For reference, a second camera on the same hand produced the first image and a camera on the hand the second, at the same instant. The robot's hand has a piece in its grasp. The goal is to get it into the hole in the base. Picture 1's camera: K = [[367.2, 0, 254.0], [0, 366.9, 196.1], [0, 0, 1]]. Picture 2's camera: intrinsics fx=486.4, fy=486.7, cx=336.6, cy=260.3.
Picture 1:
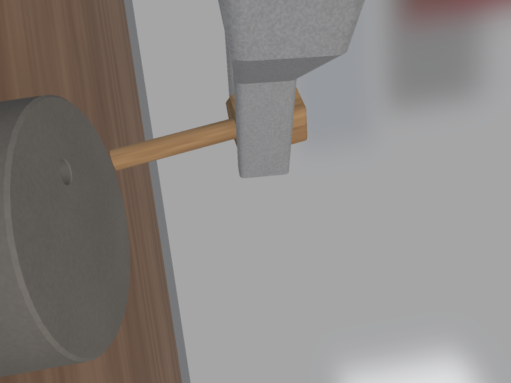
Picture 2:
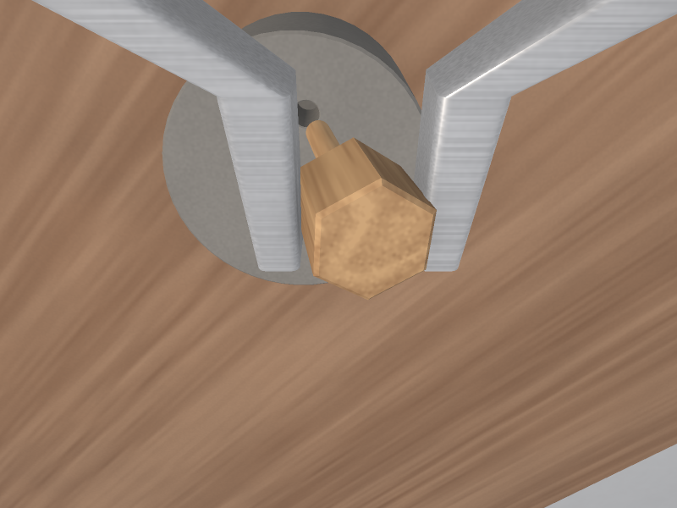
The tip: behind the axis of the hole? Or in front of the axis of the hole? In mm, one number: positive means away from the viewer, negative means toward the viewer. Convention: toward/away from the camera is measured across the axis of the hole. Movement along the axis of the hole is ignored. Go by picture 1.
2.3
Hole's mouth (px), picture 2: [306, 114]
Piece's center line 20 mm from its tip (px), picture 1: [212, 134]
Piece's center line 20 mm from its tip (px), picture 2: [341, 177]
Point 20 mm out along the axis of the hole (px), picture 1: [171, 155]
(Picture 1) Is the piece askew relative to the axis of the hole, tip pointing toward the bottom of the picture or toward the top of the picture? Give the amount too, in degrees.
6 degrees down
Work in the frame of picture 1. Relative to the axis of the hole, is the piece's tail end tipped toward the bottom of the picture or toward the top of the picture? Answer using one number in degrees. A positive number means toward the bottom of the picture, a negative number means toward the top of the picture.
-6
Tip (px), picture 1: [113, 160]
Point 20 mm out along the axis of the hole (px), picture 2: [300, 154]
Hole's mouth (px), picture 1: [65, 171]
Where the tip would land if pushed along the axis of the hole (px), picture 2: [319, 117]
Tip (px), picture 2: [318, 132]
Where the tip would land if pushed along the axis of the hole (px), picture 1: [69, 167]
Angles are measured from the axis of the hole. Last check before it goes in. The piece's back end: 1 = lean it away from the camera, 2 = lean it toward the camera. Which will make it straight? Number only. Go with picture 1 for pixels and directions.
2
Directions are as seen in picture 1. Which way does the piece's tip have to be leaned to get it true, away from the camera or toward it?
Away
